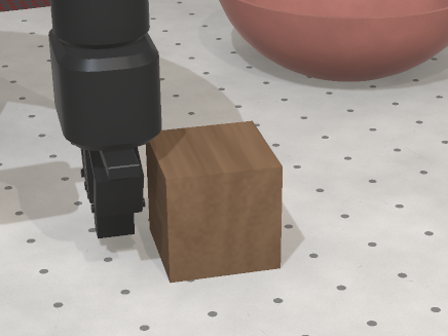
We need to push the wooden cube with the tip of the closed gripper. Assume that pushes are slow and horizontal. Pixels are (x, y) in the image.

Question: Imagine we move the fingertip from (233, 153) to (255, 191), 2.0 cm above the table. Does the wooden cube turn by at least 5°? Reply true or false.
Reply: true
